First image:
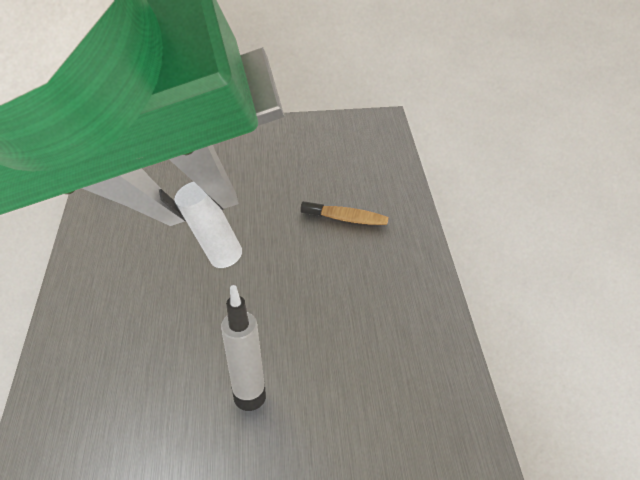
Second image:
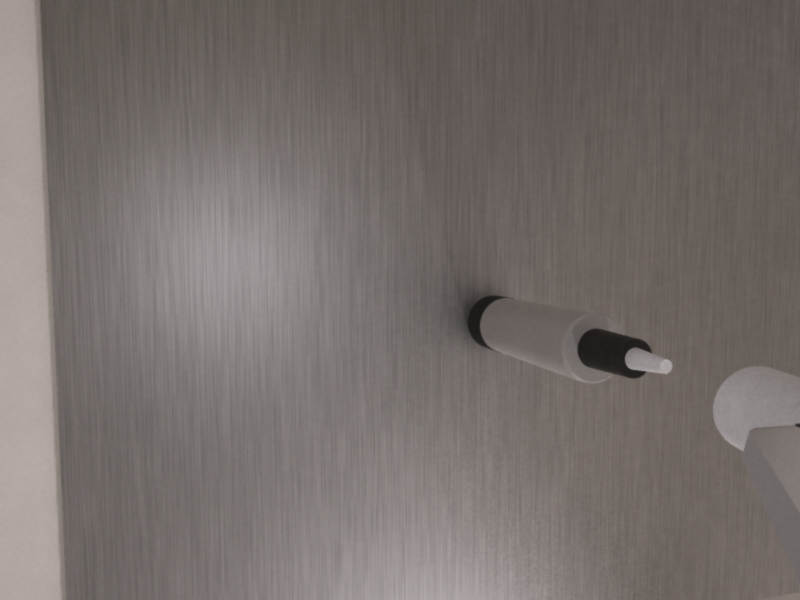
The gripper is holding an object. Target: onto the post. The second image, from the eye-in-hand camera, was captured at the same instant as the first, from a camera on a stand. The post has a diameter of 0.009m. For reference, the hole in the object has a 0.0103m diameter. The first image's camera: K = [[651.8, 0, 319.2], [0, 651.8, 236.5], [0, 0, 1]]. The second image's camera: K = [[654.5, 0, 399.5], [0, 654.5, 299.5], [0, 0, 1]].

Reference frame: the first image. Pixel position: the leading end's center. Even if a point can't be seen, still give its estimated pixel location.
(226, 255)
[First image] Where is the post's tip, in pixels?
(233, 287)
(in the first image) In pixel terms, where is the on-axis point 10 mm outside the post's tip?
(230, 271)
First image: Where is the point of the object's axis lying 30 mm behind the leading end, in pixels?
(195, 200)
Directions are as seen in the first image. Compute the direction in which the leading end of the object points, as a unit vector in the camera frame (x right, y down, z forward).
[0.27, 0.68, 0.69]
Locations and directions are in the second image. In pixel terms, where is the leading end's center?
(755, 408)
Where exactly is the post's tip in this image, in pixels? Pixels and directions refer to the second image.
(666, 366)
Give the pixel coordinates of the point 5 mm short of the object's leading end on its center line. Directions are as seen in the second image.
(773, 416)
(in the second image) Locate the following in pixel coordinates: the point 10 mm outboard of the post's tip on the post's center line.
(703, 376)
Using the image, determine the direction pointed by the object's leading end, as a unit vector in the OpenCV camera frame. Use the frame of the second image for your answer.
[0.01, -0.08, 1.00]
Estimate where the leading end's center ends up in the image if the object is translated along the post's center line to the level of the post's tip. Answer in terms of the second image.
(663, 381)
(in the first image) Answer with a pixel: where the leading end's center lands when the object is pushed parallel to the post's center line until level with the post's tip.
(232, 292)
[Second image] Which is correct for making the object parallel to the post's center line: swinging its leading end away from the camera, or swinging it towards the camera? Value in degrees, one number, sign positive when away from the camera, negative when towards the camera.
-14
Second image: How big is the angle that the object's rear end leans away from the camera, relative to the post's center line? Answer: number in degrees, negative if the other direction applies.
-14
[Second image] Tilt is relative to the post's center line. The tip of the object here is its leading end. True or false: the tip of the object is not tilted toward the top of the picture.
False
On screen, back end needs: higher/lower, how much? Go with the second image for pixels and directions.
Higher, 4°
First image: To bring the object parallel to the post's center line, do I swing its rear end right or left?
right
